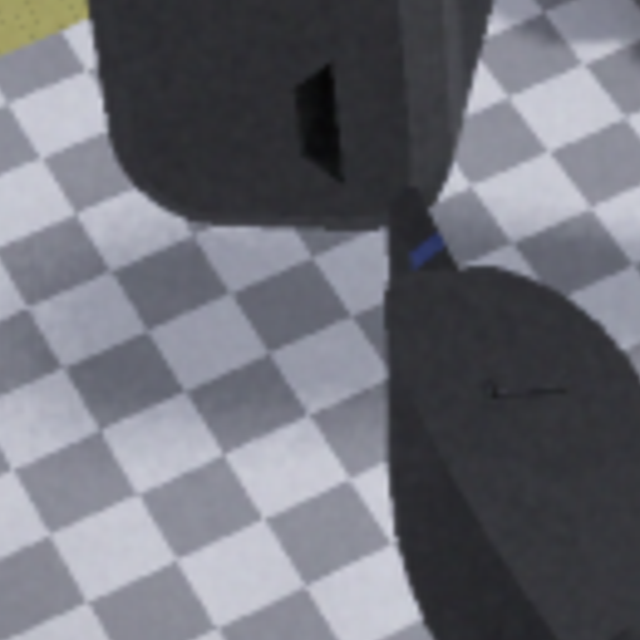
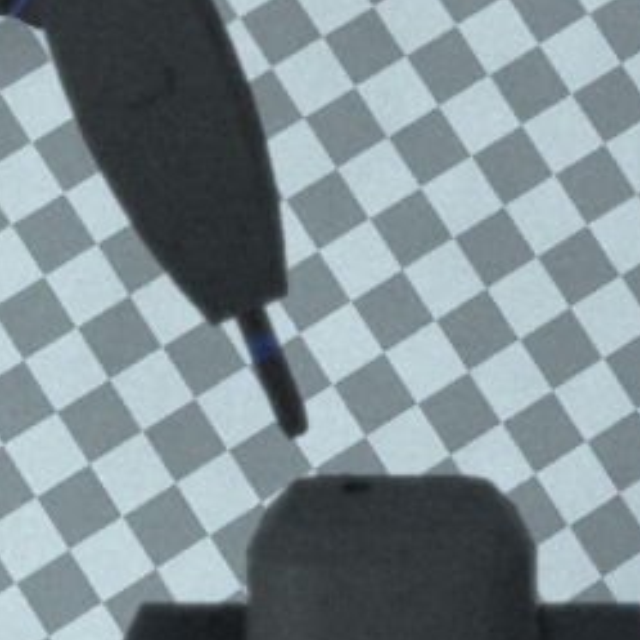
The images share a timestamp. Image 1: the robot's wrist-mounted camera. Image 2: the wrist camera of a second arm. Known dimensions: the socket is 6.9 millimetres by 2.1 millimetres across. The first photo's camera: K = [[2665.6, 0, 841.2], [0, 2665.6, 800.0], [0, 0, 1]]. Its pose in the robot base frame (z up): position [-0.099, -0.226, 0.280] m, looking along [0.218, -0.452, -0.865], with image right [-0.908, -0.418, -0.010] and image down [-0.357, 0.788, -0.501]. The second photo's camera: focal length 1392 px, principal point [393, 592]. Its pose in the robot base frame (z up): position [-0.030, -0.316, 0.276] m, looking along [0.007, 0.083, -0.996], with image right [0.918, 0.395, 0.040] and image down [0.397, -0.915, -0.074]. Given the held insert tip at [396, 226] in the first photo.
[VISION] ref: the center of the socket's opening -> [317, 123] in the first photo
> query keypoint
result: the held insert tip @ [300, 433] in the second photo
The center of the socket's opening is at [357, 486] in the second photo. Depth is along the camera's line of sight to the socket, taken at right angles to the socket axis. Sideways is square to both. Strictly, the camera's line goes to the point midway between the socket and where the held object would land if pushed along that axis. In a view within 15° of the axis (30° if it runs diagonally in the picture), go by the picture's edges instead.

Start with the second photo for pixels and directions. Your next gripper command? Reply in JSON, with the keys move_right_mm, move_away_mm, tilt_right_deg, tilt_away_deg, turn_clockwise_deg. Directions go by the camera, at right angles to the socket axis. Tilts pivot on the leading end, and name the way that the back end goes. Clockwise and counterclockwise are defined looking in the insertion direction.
{"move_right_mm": 3.9, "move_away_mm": -4.0, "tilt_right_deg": 21, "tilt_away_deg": 0, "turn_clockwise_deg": -4}
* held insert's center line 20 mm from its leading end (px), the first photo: [499, 437]
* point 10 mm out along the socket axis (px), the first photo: [283, 225]
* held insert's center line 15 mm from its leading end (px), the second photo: [217, 227]
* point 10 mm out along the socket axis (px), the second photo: [356, 337]
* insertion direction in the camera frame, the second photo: [0.00, 0.97, 0.24]
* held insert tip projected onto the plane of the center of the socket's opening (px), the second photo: [301, 477]
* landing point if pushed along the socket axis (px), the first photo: [405, 195]

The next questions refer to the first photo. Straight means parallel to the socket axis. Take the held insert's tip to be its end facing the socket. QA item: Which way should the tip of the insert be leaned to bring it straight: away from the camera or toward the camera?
The tip should be leaned 8° toward the camera.

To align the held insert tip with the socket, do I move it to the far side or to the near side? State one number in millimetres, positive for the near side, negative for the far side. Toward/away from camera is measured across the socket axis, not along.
+2.2

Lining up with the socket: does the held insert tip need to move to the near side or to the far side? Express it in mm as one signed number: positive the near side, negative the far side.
+2.2

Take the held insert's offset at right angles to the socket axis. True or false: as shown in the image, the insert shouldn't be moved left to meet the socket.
False

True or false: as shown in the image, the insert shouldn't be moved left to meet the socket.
False
